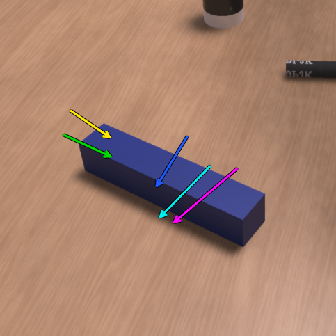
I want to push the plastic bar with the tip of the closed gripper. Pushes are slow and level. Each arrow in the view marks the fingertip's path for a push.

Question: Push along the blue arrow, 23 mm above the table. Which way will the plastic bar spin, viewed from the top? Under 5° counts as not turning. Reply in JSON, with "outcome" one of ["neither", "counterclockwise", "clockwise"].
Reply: {"outcome": "counterclockwise"}
